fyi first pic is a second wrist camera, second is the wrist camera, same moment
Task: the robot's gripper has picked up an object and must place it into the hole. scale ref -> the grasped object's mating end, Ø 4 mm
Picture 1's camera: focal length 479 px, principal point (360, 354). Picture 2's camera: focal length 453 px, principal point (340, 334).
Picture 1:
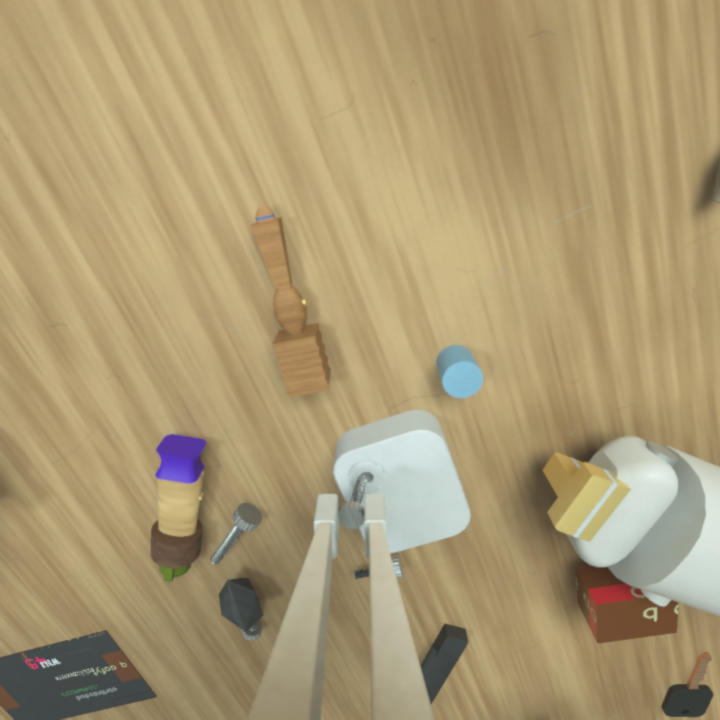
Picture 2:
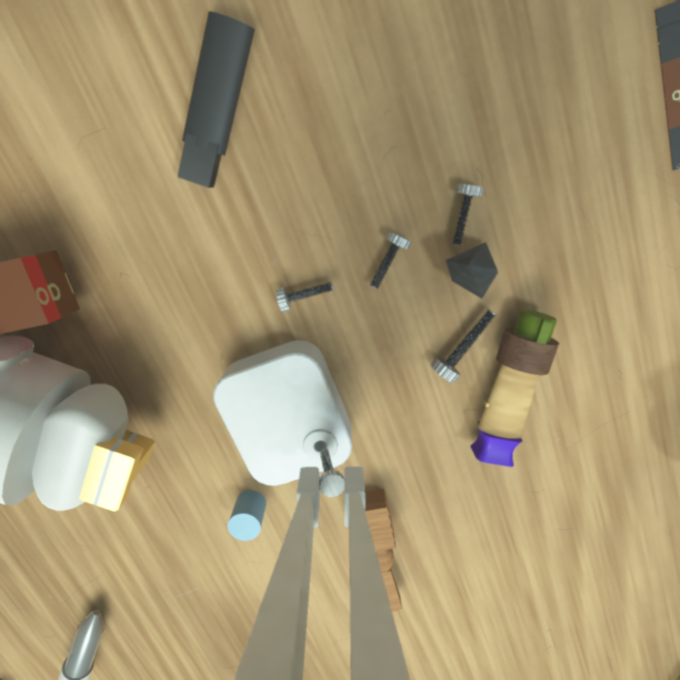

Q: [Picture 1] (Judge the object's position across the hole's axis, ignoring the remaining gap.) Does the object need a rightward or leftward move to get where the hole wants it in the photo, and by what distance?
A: Rightward, 2 mm

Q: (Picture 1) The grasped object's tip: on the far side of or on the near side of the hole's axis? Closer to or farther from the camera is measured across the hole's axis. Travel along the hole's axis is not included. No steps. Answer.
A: Near side

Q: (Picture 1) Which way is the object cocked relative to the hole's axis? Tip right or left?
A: Right
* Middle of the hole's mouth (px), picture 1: (366, 478)
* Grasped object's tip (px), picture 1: (362, 479)
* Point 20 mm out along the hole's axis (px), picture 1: (366, 513)
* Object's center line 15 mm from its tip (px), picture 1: (354, 505)
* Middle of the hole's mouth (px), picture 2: (320, 446)
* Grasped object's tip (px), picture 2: (324, 452)
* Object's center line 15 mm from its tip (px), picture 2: (329, 474)
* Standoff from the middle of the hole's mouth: 3 mm
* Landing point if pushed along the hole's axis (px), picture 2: (324, 449)
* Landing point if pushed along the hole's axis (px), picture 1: (362, 475)
